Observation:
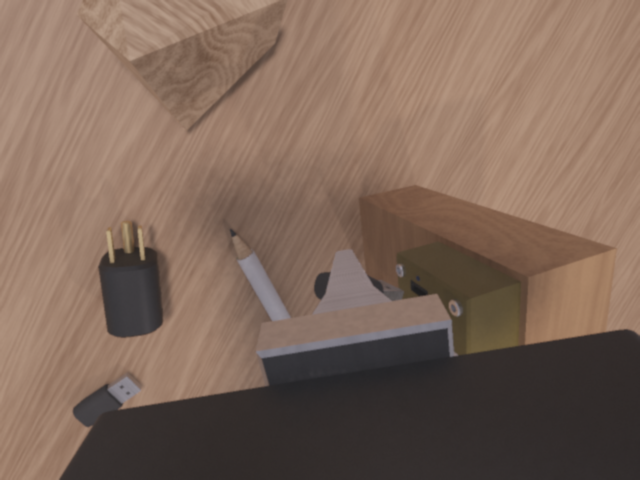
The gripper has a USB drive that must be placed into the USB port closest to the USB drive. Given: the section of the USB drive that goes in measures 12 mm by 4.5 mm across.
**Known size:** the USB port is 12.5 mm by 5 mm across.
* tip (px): (391, 291)
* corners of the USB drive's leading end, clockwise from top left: (381, 279), (404, 291), (401, 302), (378, 290)
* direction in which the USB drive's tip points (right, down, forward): [0.76, 0.09, 0.64]
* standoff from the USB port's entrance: 12 mm
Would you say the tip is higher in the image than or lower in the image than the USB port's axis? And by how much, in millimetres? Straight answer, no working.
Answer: higher, 3 mm
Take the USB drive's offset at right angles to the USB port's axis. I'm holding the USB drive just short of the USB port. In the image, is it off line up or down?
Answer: up
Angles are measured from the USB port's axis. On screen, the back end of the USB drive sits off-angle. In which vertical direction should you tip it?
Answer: Down
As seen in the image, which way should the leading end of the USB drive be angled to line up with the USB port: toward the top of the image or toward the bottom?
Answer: top
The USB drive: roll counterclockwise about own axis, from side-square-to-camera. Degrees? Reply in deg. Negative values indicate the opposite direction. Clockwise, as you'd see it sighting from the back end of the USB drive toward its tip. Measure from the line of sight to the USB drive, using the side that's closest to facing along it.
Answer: -19.4
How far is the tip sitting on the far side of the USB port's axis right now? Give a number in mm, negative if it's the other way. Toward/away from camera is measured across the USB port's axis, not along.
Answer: -2
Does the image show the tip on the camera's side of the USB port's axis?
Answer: yes
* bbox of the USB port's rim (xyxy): [410, 278, 428, 303]
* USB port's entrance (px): (419, 290)
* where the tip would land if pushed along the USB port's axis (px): (418, 282)
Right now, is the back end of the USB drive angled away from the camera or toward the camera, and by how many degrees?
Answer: Toward the camera, 27.0 degrees
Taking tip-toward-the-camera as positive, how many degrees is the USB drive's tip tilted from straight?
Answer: -27.0 degrees
